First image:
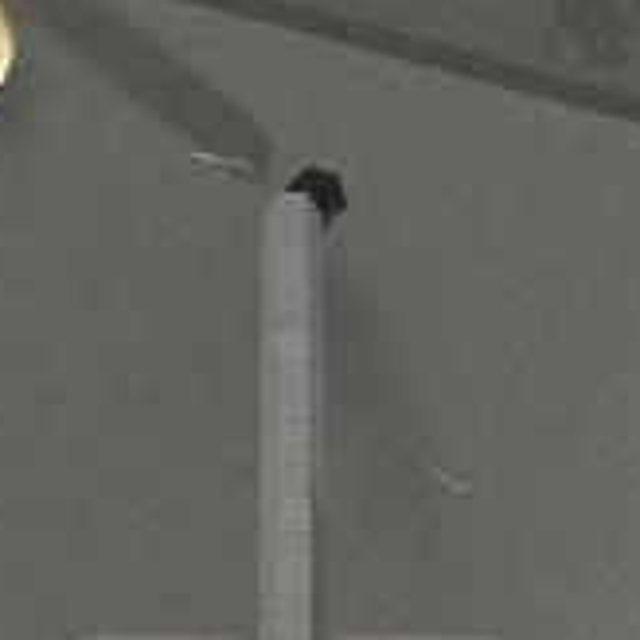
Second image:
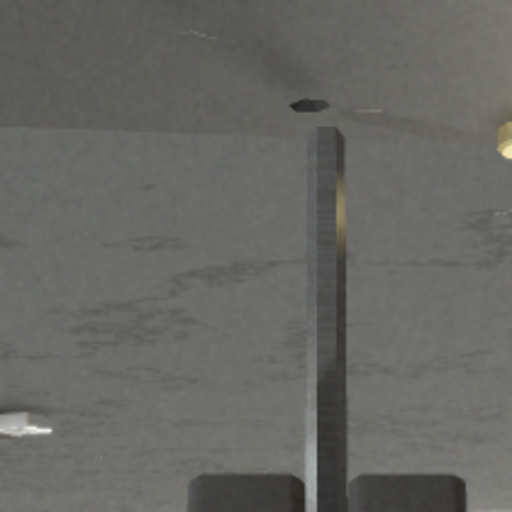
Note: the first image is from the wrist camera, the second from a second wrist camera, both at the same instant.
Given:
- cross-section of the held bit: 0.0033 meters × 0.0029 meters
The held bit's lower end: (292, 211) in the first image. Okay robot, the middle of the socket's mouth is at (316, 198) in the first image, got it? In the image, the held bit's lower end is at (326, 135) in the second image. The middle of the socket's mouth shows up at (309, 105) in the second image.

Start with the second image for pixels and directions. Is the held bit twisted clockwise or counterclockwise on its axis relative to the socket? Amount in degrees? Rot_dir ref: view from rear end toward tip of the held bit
14° counterclockwise

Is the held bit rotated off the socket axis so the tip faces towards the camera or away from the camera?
away

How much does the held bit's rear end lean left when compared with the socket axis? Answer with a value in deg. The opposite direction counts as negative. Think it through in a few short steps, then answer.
Tip at (326, 135)
30 mm back along its center line: (326, 438)
If it were straight, that would be at (338, 470)
The difference has a component of 10.9 px left
At about 11.65 px/mm, that's 10.9 / 11.65 = 0.9 mm
Its rear end leans asin(0.9 / 30) = 2° that way, so its tip points right
Answer: +2
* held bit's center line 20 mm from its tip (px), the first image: (292, 424)
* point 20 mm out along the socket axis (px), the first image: (306, 287)
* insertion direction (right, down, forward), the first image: [0.05, -0.46, 0.89]
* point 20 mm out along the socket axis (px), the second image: (318, 328)
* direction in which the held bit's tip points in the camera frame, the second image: [0.00, -0.94, 0.35]
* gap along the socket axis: 2.8 mm
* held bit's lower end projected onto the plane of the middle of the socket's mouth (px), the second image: (325, 104)
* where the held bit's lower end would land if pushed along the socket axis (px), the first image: (293, 200)

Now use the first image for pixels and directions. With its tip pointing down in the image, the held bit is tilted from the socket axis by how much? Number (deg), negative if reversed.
-20
